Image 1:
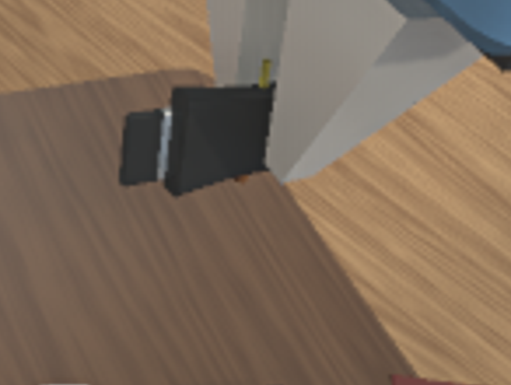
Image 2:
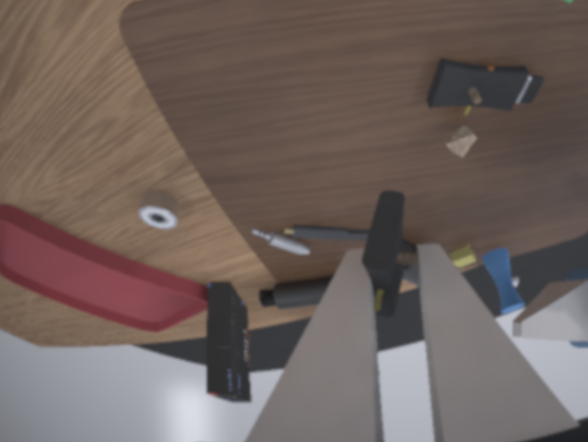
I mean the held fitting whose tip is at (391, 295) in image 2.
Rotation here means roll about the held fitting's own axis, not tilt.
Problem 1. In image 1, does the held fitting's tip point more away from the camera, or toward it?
toward

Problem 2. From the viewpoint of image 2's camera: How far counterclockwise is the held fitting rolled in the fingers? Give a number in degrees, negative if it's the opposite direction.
-15

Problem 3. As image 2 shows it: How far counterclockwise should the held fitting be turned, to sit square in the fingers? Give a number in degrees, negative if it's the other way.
15

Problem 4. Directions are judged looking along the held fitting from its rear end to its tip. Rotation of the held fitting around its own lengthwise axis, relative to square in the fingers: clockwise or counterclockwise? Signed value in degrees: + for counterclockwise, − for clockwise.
-15
